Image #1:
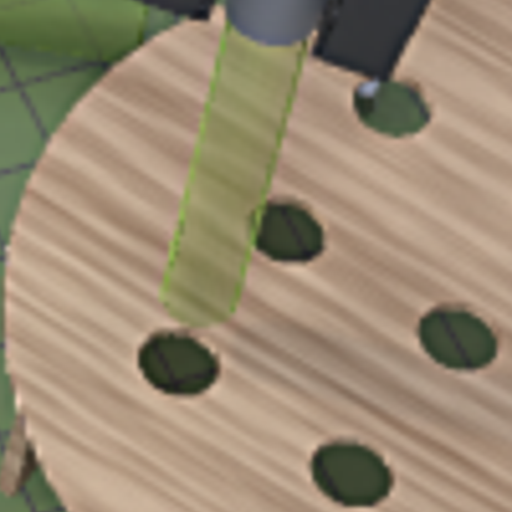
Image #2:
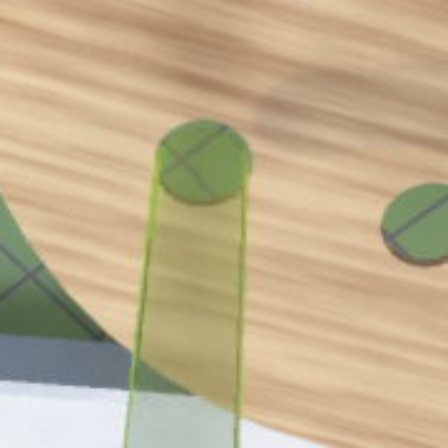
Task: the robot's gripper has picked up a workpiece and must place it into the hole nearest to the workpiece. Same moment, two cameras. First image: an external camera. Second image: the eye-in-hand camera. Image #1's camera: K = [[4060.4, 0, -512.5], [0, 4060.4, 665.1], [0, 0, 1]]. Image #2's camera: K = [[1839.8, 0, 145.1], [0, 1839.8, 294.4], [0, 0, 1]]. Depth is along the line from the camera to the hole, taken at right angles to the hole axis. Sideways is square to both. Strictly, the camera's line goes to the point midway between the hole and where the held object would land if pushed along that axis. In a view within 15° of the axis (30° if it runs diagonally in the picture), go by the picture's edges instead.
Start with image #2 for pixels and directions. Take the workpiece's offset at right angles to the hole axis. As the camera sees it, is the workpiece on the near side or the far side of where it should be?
the near side
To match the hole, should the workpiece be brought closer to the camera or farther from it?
Farther
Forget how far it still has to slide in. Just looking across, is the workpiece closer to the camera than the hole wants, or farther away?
closer
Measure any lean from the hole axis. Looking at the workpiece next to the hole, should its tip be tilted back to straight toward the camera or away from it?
Its tip should be tilted back away from the camera.
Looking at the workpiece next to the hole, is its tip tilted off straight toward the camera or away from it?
Its tip is tilted off toward the camera.
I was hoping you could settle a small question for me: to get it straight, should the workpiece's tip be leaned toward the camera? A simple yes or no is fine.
No
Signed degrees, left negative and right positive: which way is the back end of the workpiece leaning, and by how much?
-2°
